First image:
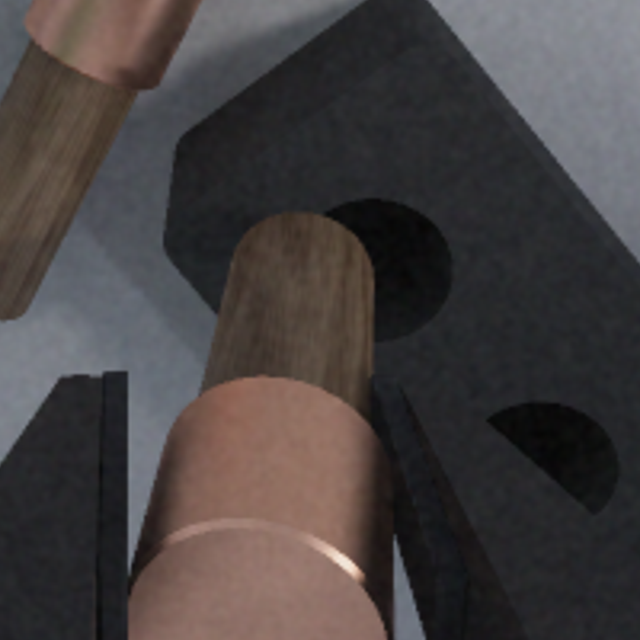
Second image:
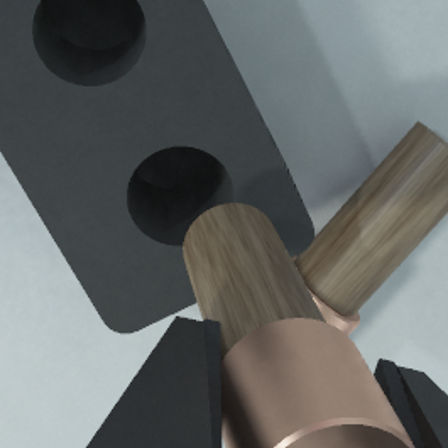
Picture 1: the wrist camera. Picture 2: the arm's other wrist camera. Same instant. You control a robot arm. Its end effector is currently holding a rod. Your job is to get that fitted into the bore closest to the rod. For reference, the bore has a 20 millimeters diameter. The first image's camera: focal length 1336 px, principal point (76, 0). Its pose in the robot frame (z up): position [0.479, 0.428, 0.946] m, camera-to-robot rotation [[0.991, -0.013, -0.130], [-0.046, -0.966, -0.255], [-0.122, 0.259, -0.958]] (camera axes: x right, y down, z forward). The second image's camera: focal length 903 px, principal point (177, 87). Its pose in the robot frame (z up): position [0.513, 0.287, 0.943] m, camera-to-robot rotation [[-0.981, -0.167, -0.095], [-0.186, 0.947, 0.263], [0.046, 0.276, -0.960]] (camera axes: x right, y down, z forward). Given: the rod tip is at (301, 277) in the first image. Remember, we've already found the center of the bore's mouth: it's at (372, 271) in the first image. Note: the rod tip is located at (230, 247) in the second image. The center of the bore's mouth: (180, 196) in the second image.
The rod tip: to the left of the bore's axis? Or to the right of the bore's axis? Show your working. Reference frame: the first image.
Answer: Tip at (301, 277), bore at (372, 271)
Gap along the axis ≈ 9.8 mm
Pushed straight in, it lands at (298, 242)
Its miss has a component of 69.3 px left
Scale that way ≈ 7.99 px/mm
Offset = 69.3 / 7.99 = 8.7 mm
Answer: Left
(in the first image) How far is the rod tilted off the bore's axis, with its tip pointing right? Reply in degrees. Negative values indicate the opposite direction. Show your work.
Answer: Tip at (301, 277)
50 mm back along its center line: (266, 544)
If it were straight, that would be at (324, 549)
The difference has a component of 56.7 px left
At about 11.9 px/mm, that's 56.7 / 11.9 = 4.8 mm
Its back end leans asin(4.8 / 50) = 6° that way, so its tip points right
Answer: 6
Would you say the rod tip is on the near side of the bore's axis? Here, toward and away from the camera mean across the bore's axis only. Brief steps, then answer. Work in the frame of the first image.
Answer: The first image: tip at (301, 277), bore at (372, 271)
The second image: tip at (230, 247), bore at (180, 196)
Let g be the gap along the axis, d the offset away from the first image's camera, and s the offset to the right in the first image
s ≈ -8.7 mm
In the first image it looks -0.6 mm out along the axis: 0.45 g + 0.89 d + 0.05 s = -0.6
In the second image it looks 9.8 mm out along the axis: 0.39 g - 0.91 d - 0.16 s = 9.8
Solving: g = 9.7 mm, d = -5.1 mm
Answer: Yes
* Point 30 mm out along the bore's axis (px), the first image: (398, 400)
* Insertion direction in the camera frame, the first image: [0.12, -0.26, 0.96]
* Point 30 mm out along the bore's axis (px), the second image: (189, 273)
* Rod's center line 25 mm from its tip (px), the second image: (262, 323)
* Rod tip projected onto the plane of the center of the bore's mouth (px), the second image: (225, 223)
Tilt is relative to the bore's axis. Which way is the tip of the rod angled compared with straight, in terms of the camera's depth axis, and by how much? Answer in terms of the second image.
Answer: Toward the camera, 2°
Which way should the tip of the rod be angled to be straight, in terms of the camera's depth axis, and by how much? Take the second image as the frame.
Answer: Away from the camera, 2°
